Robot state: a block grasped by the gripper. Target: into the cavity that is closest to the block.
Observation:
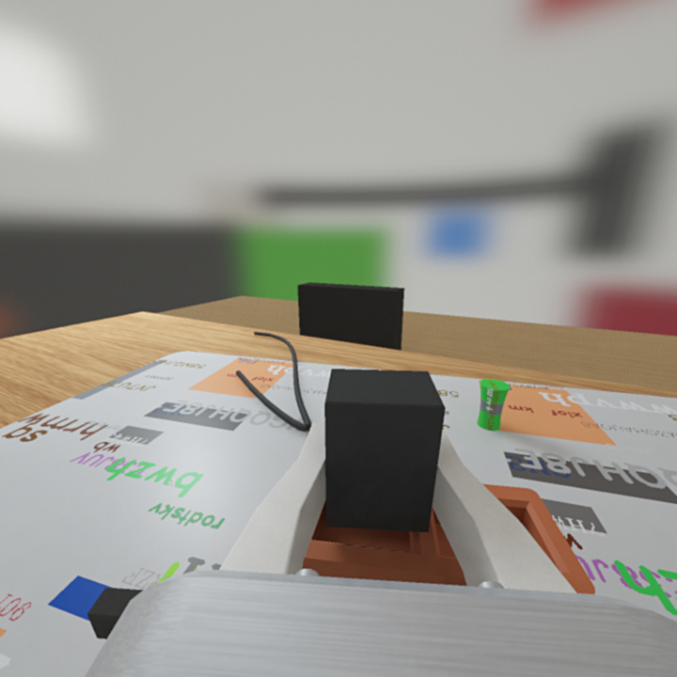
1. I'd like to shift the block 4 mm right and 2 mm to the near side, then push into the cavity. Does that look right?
No. That move goes the wrong way. Tilt the block's top 3 degrees to the far side, pivoting on its lower end. Twist it 5 degrees clockwise, as seen from its top. Move the block 4 mm left and 2 mm to the near side. Then guide it straight in.
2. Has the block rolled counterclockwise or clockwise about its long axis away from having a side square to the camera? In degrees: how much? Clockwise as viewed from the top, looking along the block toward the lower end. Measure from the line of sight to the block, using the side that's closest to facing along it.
counterclockwise, 5 degrees
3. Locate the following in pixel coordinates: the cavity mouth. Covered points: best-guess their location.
[363, 512]
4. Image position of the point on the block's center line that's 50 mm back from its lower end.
[381, 388]
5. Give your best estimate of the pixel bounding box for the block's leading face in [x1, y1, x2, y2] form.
[328, 477, 426, 532]
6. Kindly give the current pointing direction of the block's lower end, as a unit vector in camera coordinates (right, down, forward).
[0.00, 0.94, 0.34]
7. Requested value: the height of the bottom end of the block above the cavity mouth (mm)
4 mm
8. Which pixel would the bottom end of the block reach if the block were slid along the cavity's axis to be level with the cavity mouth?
[375, 509]
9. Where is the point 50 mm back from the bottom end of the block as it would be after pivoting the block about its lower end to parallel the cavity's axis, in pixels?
[379, 385]
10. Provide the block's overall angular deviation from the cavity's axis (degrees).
3 degrees
